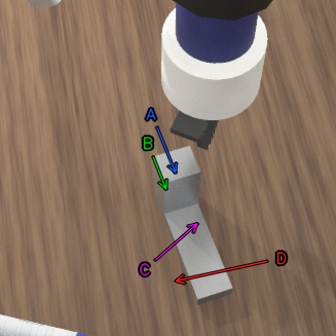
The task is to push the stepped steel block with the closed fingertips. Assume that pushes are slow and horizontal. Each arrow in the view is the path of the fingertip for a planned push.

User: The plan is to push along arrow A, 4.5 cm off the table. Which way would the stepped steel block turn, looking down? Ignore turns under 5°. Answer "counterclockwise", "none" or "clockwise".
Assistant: none
